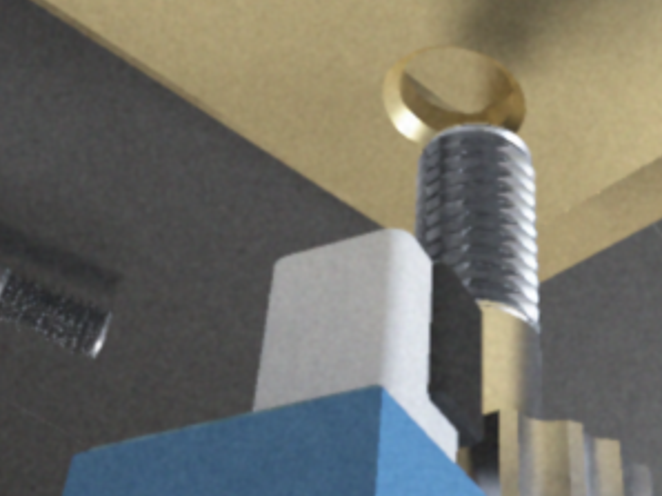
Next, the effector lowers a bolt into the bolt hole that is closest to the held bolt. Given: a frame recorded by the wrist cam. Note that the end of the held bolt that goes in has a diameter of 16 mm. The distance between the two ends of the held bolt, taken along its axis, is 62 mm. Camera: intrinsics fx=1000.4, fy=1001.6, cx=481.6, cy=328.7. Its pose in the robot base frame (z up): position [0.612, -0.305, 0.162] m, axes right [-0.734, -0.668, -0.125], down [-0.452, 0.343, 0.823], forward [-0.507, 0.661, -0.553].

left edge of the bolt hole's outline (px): [396, 91]
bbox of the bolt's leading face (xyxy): [422, 123, 528, 198]
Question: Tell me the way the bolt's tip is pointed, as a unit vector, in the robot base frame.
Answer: [0.08, 0.09, -0.99]
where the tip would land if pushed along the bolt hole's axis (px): [487, 95]
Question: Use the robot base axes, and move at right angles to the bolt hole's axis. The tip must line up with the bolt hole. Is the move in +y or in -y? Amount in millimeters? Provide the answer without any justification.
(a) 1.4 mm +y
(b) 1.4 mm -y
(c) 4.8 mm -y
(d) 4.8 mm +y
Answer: d
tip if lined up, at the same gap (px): [440, 169]
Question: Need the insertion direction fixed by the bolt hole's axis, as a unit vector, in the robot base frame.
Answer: [0.00, 0.00, -1.00]
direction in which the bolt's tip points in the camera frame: [0.00, -0.82, 0.57]
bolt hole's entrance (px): [454, 103]
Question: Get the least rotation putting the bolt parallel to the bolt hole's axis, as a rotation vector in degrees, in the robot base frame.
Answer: [-5, 5, 0]
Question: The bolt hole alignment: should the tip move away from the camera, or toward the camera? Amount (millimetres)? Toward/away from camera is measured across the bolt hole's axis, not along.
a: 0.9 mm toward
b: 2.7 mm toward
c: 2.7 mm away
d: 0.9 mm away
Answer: c
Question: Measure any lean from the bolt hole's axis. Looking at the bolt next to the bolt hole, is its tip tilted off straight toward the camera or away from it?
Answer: Its tip is tilted off away from the camera.
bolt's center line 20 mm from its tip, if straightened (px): [455, 279]
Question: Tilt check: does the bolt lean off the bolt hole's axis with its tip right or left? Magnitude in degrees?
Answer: 7° left
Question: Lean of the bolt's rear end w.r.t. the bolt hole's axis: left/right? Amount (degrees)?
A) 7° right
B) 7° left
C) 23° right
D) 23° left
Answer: A
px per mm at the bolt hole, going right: 6.9
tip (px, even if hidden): [475, 162]
